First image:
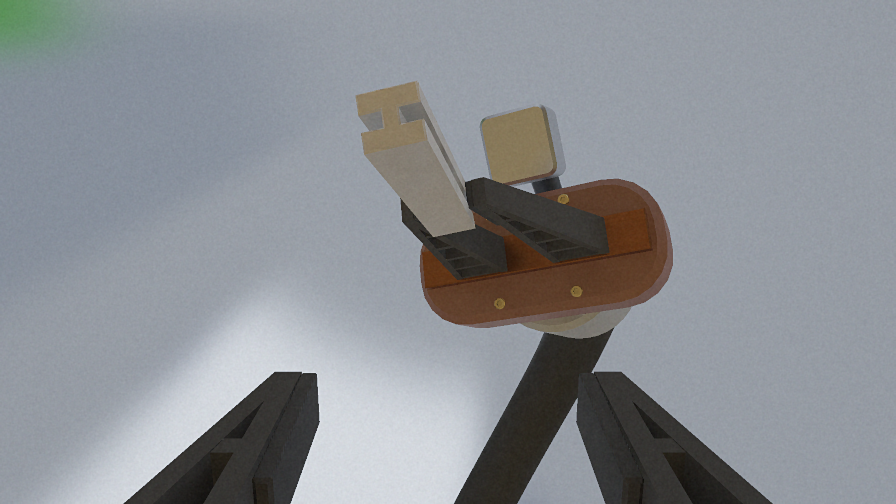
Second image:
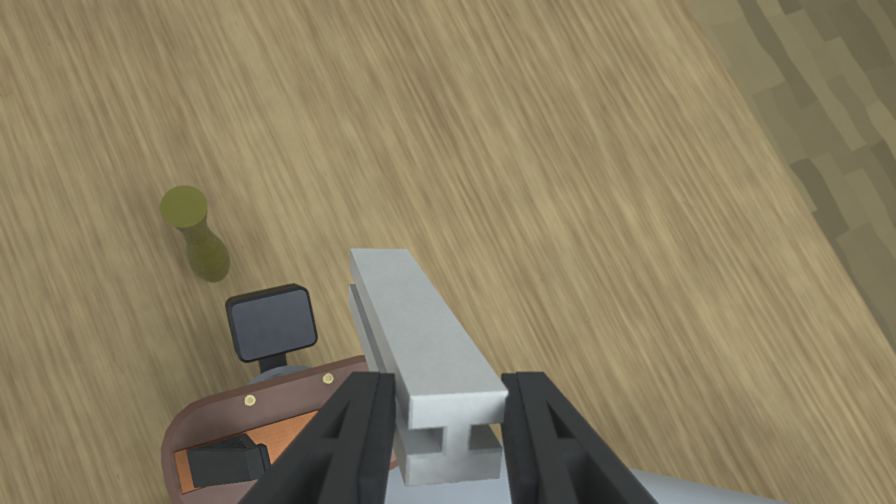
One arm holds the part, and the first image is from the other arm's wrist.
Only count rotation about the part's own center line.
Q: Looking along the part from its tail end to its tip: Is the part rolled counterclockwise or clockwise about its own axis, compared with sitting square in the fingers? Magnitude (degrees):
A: Clockwise, 4 degrees
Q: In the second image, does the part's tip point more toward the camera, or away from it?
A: Away
